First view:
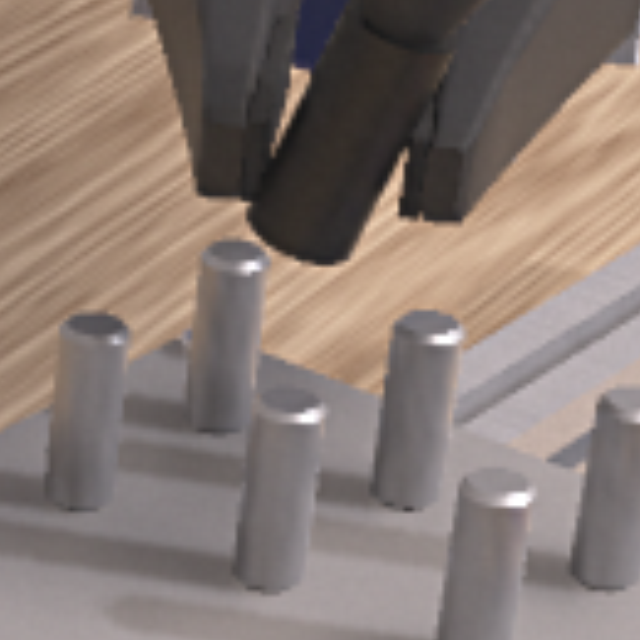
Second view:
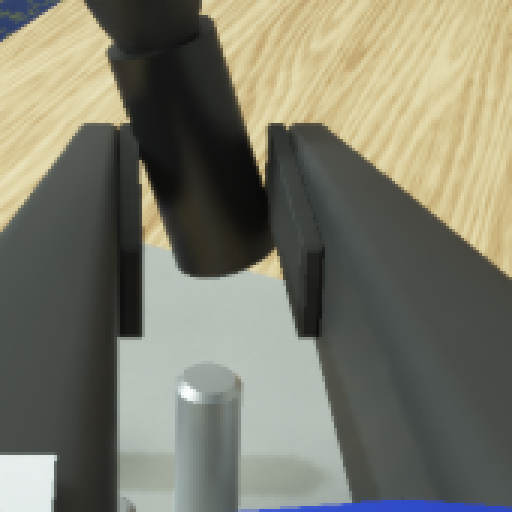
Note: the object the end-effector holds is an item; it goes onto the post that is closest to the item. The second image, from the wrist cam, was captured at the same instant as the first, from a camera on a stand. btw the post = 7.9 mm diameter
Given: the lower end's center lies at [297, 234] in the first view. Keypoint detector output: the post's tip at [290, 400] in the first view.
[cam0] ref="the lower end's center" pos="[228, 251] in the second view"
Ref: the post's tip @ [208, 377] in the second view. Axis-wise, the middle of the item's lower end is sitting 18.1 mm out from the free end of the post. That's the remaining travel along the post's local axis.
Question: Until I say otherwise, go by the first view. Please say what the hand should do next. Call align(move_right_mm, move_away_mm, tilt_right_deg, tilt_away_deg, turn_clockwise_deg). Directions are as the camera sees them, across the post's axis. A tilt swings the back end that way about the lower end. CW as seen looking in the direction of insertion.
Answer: align(1.5, -2.9, -17, 3, 0)
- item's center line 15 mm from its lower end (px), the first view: [357, 114]
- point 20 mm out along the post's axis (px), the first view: [312, 230]
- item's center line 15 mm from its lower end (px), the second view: [189, 130]
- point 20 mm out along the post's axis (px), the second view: [212, 224]
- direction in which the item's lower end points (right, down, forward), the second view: [0.30, 0.93, 0.23]
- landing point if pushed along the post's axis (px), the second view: [224, 391]
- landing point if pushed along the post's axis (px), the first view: [278, 386]
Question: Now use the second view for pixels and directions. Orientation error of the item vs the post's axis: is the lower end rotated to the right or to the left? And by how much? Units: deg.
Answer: 17° right
